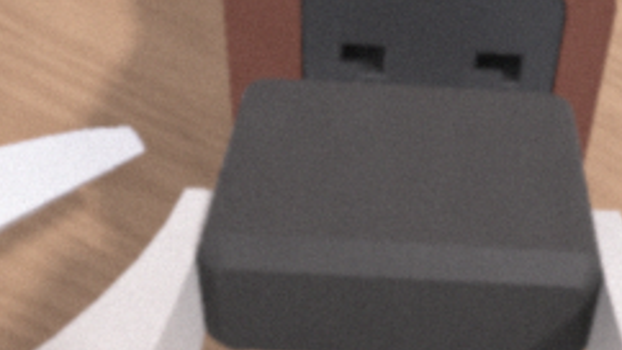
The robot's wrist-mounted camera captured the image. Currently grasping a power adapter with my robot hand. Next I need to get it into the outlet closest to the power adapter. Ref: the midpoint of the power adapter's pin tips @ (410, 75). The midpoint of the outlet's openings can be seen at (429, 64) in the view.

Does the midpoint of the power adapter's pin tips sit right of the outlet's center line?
no
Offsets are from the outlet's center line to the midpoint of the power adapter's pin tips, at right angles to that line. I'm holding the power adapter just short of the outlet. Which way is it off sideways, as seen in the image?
Left.
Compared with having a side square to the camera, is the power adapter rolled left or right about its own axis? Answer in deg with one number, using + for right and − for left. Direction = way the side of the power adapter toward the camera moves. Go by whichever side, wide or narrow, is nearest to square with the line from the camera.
0.0
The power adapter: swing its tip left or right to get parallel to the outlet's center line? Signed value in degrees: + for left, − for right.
0.0
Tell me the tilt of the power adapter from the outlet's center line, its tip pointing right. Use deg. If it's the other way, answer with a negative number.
0.0
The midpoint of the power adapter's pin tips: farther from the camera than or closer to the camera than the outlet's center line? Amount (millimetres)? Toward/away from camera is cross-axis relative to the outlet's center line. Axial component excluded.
0.6 mm closer
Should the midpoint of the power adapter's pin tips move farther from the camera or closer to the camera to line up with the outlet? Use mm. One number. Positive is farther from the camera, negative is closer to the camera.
0.6
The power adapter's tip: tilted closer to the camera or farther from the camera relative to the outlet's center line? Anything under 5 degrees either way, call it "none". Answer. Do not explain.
none
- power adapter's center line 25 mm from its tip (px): (405, 169)
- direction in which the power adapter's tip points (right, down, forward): [0.02, -0.65, 0.76]
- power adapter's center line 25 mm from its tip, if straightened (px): (405, 169)
